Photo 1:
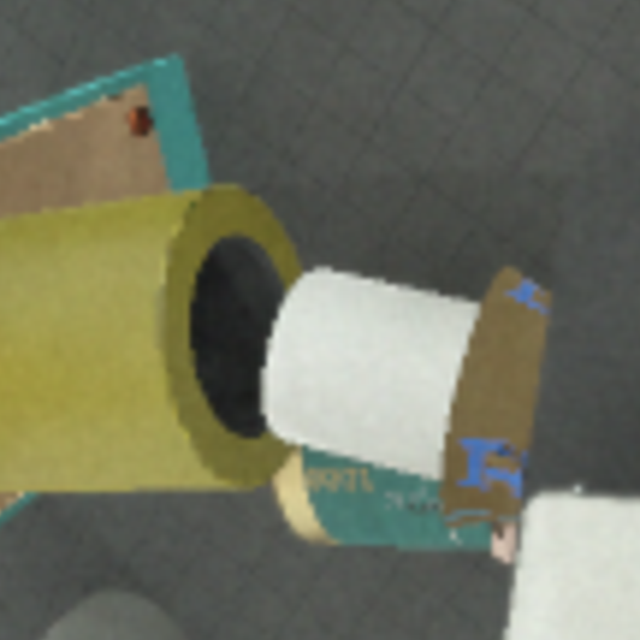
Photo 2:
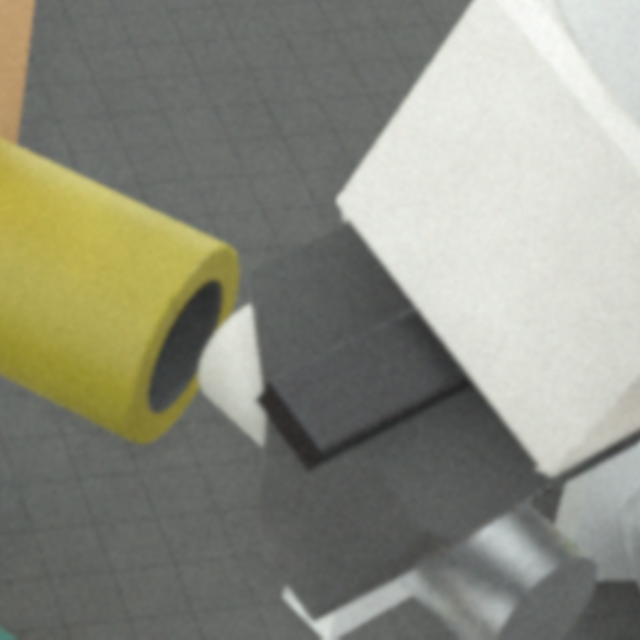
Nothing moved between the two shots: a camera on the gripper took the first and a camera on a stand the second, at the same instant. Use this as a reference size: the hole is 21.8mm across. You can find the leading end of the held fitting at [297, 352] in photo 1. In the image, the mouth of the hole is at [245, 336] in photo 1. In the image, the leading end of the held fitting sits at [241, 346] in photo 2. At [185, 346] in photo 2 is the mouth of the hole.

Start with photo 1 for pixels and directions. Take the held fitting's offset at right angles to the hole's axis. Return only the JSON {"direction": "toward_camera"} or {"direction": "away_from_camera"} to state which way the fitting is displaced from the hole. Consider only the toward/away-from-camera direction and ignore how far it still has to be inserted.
{"direction": "toward_camera"}

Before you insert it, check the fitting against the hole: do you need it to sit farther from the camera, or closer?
Farther

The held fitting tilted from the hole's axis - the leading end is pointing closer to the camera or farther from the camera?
closer

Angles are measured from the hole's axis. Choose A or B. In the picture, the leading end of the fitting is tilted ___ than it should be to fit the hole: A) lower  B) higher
B

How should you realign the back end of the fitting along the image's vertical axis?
Tilt it up
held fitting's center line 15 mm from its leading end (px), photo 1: [427, 384]
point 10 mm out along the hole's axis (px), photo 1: [321, 330]
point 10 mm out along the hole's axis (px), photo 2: [240, 373]
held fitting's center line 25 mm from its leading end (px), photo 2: [350, 442]
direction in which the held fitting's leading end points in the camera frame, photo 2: [-0.60, -0.52, 0.61]
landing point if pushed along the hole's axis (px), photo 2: [189, 320]
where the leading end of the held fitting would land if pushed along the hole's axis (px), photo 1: [223, 358]
